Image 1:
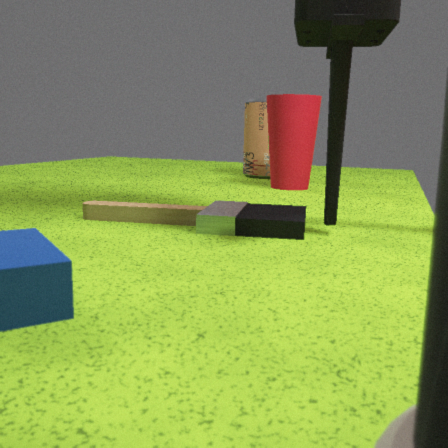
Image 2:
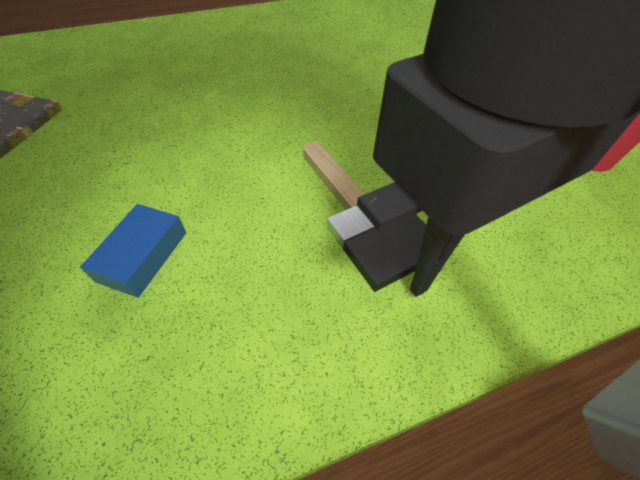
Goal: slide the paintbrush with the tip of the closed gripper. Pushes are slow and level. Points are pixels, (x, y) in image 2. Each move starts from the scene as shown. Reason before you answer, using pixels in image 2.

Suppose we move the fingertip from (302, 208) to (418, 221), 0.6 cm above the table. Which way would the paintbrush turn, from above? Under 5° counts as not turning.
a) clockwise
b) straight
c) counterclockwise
Center of mass: (366, 215)
Looking along the push, its line passes 0.1 cm left of the center of mass.
The fingertip meets that side 53° from head-on, so it slides along it, and the force ends up left of the center of mass.
That turns it clockwise.
Answer: a

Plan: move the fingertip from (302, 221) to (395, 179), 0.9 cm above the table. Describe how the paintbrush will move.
Center of mass: (366, 215)
Looking along the push, its line passes 2.1 cm left of the center of mass.
Pushing on the left turns it clockwise.
Answer: It slides, and turns clockwise by about 45° (seen from above).

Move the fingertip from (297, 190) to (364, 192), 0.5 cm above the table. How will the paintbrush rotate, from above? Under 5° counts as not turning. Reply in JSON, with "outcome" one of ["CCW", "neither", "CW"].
Center of mass: (366, 215)
Looking along the push, its line passes 2.9 cm left of the center of mass.
Pushing on the left turns it clockwise.
Answer: {"outcome": "CW"}

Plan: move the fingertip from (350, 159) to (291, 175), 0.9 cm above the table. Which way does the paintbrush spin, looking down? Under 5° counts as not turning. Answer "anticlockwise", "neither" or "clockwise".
Center of mass: (366, 215)
Looking along the push, its line passes 6.9 cm right of the center of mass.
Pushing on the right turns it counterclockwise.
Answer: anticlockwise

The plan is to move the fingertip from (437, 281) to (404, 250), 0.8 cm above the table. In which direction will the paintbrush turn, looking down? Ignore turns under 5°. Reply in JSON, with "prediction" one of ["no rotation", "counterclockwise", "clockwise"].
Center of mass: (366, 215)
Looking along the push, its line passes 0.1 cm left of the center of mass.
That leaves almost no lever to turn it.
Answer: {"prediction": "no rotation"}

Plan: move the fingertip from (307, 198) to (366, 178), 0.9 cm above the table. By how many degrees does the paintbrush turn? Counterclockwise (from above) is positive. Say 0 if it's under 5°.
Center of mass: (366, 215)
Looking along the push, its line passes 3.8 cm left of the center of mass.
Pushing on the left turns it clockwise.
Answer: -27

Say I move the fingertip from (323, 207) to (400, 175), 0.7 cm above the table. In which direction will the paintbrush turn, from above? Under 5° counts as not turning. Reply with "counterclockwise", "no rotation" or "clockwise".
Center of mass: (366, 215)
Looking along the push, its line passes 2.6 cm left of the center of mass.
Pushing on the left turns it clockwise.
Answer: clockwise

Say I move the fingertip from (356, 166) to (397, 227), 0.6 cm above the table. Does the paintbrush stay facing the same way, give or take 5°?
Center of mass: (366, 215)
Looking along the push, its line passes 1.8 cm left of the center of mass.
Pushing on the left turns it clockwise.
Answer: No
